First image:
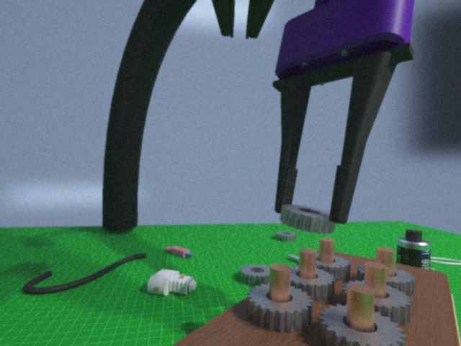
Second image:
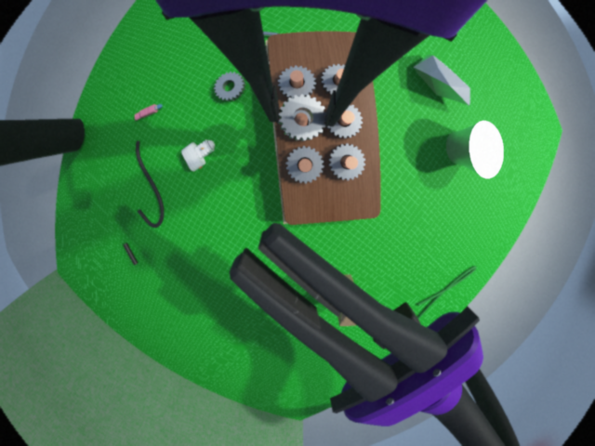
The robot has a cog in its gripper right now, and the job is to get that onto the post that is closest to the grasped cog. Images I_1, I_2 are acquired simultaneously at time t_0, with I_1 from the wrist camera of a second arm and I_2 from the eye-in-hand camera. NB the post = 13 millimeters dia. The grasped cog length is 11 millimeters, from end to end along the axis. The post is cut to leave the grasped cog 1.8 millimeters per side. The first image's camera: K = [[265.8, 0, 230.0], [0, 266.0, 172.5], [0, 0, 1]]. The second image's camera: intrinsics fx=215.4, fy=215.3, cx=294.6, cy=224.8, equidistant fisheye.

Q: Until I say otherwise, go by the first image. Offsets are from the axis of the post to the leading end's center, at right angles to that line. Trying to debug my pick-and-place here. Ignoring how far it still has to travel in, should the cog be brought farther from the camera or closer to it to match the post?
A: Farther
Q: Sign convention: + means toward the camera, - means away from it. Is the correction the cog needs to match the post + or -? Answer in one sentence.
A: The correction is -.
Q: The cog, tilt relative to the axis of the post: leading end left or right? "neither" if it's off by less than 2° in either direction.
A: Left
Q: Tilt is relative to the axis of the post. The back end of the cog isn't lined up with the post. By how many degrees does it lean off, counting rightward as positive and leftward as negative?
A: +8°
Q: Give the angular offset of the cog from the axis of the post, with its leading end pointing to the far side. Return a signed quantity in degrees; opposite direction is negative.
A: 3
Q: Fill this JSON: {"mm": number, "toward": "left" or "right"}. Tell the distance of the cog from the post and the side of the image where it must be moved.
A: {"mm": 1.5, "toward": "right"}
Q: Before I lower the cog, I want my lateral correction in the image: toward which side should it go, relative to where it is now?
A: The right.
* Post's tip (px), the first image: (307, 250)
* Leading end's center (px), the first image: (306, 225)
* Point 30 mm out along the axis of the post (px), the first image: (308, 211)
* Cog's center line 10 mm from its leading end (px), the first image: (308, 212)
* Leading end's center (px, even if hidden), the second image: (301, 119)
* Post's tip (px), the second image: (301, 119)
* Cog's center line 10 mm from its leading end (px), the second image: (303, 116)
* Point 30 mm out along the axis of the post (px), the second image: (301, 113)
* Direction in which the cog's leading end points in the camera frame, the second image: [-0.13, -0.30, 0.95]
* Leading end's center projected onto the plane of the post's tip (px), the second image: (301, 122)
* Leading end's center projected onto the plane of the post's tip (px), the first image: (305, 251)
